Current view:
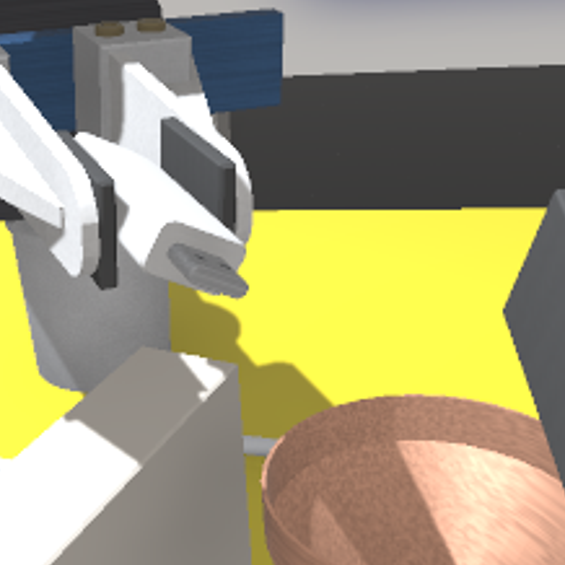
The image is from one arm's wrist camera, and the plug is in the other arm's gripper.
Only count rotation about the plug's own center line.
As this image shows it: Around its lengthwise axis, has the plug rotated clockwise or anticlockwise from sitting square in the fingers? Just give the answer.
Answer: clockwise
